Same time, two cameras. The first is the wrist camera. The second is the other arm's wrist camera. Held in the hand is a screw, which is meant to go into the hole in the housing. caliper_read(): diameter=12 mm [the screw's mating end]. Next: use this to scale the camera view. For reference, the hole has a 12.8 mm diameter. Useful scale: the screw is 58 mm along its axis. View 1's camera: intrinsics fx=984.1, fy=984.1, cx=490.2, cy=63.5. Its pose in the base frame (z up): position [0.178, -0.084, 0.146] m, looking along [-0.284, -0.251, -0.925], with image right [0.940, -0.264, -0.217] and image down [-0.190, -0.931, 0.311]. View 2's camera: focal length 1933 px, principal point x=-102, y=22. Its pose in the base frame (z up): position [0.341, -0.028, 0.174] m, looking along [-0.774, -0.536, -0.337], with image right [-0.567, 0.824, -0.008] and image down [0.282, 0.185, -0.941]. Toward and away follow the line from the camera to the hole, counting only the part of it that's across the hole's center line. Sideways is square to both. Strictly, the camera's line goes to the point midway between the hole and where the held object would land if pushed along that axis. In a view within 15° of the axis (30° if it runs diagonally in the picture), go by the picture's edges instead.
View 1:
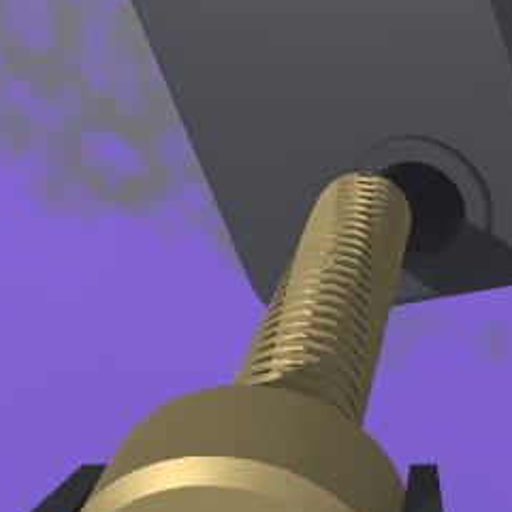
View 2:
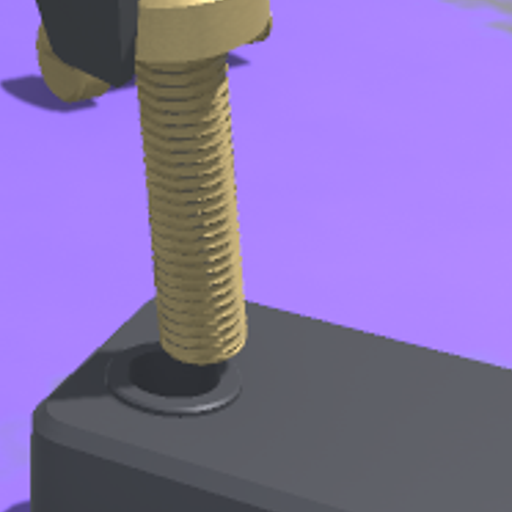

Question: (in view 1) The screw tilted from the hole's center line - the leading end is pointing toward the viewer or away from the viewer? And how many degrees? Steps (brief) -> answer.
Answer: If it were straight, the screw would be seen about 34° from end-on
It's seen about 28° from end-on
Its tail end leans 34 - 28 = 6° toward the viewer, so its leading end points away from the viewer
=> 6° away
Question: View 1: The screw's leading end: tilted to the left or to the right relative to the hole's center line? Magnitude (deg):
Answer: 8° left
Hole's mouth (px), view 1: x=416, y=208
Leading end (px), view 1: x=364, y=214
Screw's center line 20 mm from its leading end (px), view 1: x=333, y=301
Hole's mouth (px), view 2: x=173, y=373
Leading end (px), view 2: x=203, y=339
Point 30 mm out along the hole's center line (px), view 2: x=182, y=170
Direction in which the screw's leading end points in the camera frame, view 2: [0.14, 0.88, 0.45]
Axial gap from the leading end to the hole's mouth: 3.2 mm
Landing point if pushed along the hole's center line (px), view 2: x=202, y=360
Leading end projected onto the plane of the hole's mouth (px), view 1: x=373, y=202
